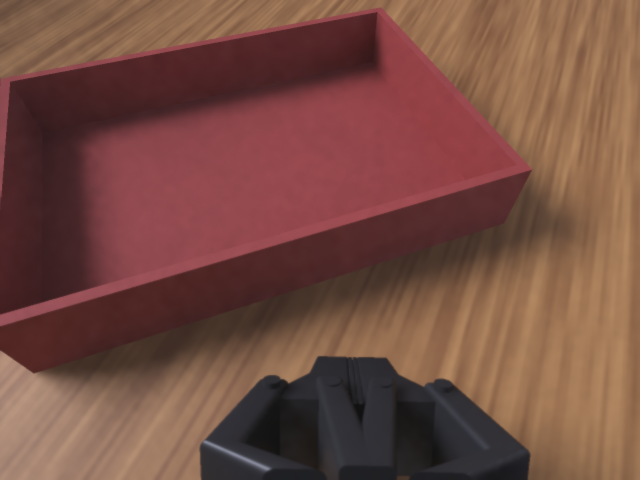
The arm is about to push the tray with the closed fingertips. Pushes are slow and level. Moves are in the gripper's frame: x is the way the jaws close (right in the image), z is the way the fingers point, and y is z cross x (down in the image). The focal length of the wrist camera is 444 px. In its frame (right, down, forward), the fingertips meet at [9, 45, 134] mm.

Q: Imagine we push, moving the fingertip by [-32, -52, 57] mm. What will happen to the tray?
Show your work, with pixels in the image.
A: The push goes from [351, 388] to [268, 196].
In the image, it goes mostly up.
The center of mass is at [248, 160]. Projected to the push's height, it's at [246, 150].
The push's line passes through the center of mass.
Pushing up, through the center of mass, slides it with almost no turn.
Answer: It slides along with almost no turn.

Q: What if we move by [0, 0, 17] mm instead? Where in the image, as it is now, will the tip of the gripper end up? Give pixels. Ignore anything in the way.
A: [348, 363]

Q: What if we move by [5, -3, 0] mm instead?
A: [368, 378]
